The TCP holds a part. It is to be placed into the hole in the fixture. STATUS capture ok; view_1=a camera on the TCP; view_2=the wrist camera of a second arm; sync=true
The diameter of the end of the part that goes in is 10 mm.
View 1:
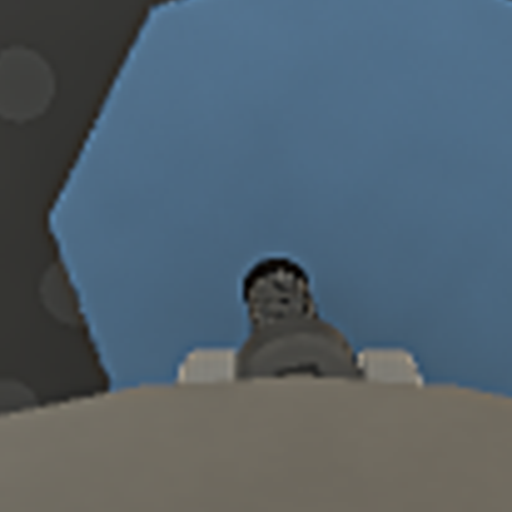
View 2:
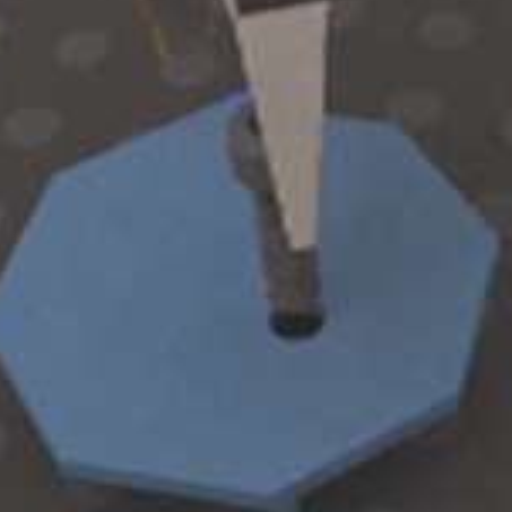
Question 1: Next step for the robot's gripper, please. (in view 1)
It's lined up and straight, so slide it straight in.
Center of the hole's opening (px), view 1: [276, 289]
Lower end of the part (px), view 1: [279, 302]
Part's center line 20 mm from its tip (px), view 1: [288, 341]
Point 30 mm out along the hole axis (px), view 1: [290, 348]
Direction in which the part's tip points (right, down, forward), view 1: [-0.08, 0.01, 1.00]
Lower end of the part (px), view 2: [294, 292]
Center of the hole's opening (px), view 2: [297, 318]
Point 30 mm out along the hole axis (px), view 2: [282, 202]
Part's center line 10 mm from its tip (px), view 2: [289, 254]
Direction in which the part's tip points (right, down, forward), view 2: [0.03, 0.77, 0.64]
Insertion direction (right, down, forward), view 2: [0.03, 0.77, 0.64]
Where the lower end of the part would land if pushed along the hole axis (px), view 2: [297, 317]
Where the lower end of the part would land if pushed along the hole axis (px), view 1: [276, 290]
